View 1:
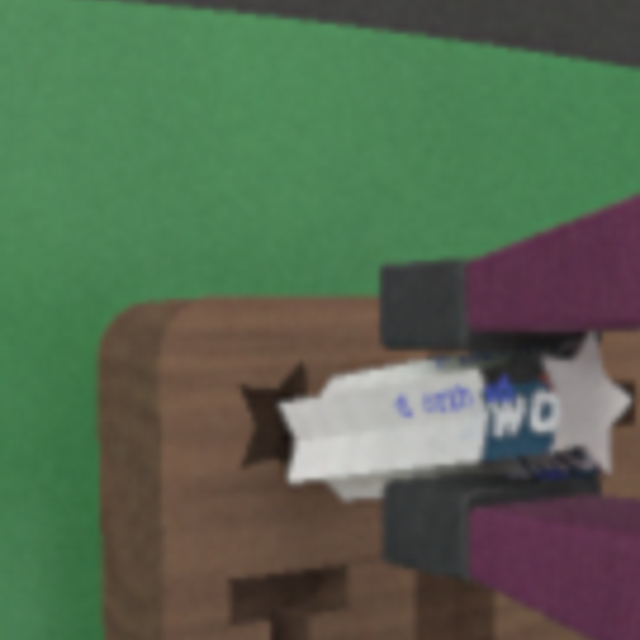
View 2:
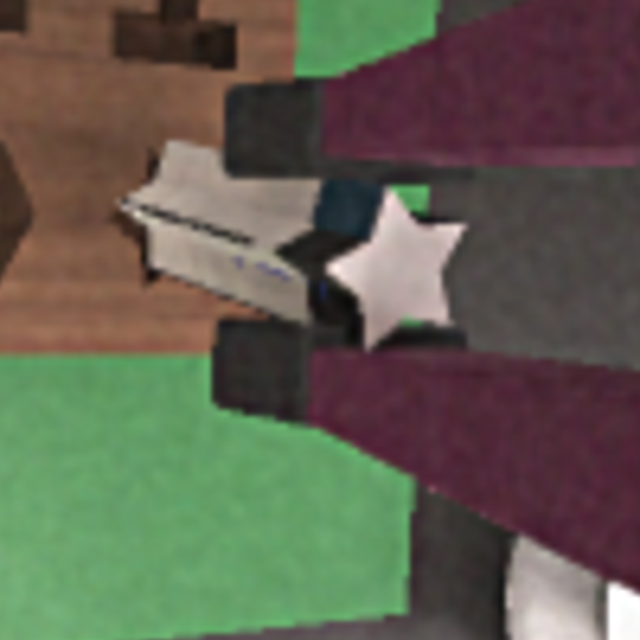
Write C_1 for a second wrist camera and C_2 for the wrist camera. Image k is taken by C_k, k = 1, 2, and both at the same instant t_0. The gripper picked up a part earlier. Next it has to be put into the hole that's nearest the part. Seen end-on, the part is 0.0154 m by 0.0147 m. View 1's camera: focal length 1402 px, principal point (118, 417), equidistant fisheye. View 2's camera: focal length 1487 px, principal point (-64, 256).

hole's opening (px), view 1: (288, 424)
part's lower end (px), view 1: (324, 439)
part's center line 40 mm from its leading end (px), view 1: (573, 404)
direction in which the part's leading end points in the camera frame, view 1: [-0.54, 0.10, 0.84]
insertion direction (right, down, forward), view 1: [-0.45, -0.04, 0.89]
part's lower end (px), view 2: (178, 206)
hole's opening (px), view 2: (167, 221)
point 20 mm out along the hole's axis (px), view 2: (275, 224)
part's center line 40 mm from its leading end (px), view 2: (387, 267)
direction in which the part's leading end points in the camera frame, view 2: [-0.33, -0.17, 0.93]
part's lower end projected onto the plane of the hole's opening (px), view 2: (154, 205)
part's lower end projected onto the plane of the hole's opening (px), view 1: (302, 437)
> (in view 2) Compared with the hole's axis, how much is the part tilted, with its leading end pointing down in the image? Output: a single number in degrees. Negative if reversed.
-8
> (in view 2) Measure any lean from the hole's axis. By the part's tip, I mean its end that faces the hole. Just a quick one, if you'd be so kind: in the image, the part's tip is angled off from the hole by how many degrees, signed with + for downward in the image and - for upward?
-8°
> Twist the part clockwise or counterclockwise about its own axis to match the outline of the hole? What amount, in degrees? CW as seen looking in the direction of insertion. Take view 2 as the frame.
0°
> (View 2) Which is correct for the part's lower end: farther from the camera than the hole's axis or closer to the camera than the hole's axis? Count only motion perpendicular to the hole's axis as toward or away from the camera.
closer
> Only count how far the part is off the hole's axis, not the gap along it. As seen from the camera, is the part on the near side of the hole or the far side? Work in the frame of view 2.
near
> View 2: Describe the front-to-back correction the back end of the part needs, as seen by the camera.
Leaning away from the camera
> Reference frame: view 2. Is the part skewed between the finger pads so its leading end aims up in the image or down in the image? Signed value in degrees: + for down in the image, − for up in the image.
-8
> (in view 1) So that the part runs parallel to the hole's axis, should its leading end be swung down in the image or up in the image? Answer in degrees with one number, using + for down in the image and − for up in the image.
-9
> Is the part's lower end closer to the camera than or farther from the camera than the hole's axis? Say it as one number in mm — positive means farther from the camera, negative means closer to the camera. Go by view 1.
2.3
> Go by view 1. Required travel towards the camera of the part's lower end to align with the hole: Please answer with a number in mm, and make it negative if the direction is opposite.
2.3
